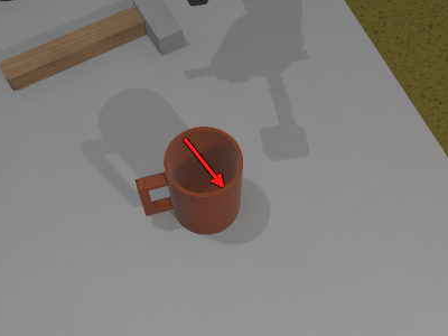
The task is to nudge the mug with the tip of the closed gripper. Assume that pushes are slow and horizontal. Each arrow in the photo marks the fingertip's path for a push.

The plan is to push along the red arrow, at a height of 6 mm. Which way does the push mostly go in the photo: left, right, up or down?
down

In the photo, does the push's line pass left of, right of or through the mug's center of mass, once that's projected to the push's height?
Right of it

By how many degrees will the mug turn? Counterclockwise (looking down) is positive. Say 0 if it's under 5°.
-25
